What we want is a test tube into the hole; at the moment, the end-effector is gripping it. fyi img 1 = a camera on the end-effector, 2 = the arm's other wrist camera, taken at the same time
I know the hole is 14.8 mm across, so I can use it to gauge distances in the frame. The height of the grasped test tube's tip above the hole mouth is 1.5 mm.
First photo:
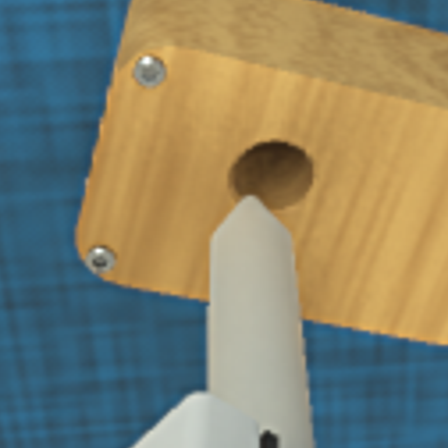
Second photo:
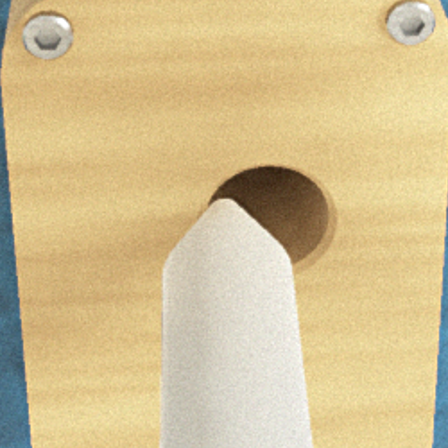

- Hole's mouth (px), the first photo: (273, 179)
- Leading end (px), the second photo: (224, 211)
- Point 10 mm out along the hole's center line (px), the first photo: (276, 210)
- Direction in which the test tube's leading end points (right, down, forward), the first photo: [-0.07, -0.44, 0.90]
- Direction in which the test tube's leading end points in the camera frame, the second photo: [-0.08, -0.42, 0.90]
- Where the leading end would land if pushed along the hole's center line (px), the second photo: (223, 204)
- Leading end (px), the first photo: (249, 203)
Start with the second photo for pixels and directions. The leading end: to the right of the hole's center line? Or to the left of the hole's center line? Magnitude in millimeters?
Left, 4.8 mm
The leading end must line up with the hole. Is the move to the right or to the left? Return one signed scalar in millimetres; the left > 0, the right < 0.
-4.8
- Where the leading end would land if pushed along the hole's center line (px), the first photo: (249, 199)
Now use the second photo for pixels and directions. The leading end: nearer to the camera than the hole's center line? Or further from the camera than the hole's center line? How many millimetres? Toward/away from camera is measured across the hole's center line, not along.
Nearer, 3.5 mm
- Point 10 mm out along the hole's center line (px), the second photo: (274, 275)
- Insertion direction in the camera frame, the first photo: [-0.08, -0.42, 0.91]
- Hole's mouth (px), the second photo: (267, 223)
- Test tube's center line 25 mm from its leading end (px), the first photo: (253, 297)
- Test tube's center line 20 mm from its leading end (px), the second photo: (229, 321)
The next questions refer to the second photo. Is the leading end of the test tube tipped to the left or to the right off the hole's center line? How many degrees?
Right, 1°
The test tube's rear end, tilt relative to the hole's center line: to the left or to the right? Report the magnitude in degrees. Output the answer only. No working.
Left, 1°
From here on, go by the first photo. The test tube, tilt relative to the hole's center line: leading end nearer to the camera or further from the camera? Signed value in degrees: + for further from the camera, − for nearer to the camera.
-1
